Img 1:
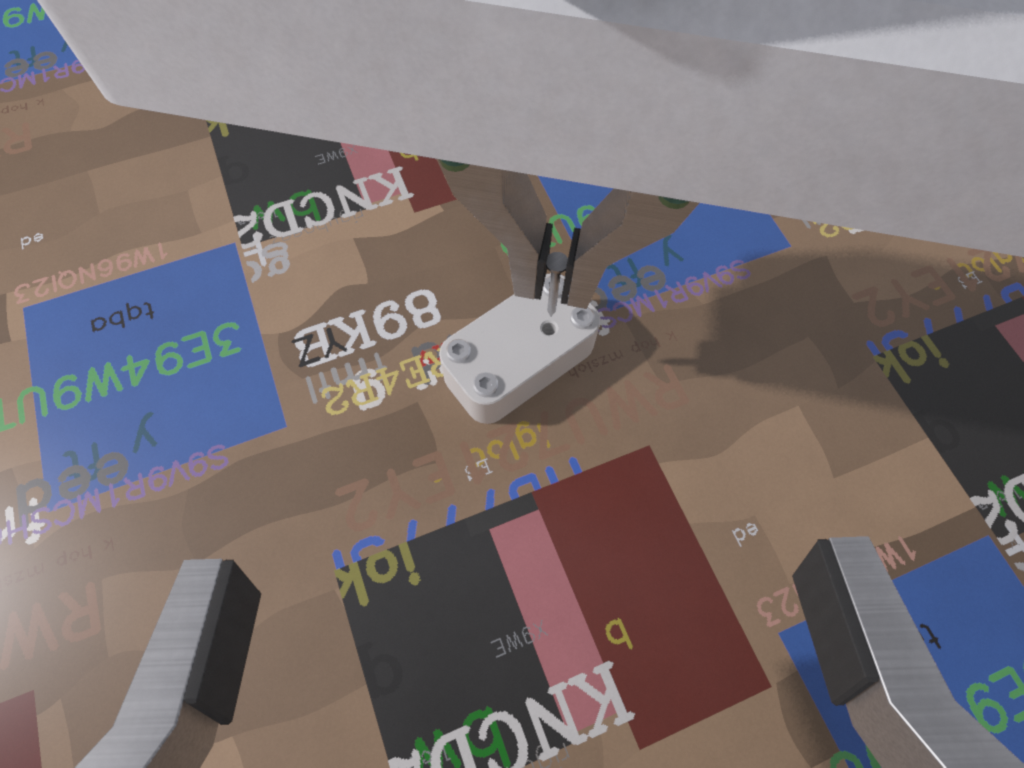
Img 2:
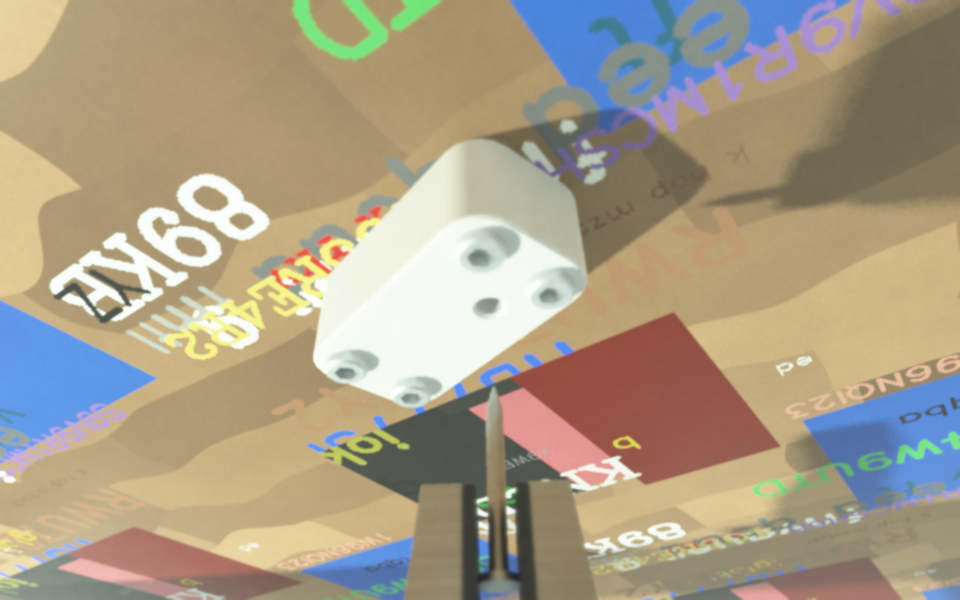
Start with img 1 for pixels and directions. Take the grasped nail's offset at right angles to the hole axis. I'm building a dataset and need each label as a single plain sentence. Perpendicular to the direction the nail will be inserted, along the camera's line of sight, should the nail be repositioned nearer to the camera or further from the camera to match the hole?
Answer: It should be repositioned further from the camera.

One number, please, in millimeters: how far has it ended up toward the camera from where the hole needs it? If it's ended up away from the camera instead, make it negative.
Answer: +2.7 mm

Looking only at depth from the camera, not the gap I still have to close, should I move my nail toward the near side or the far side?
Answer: Toward the far side.
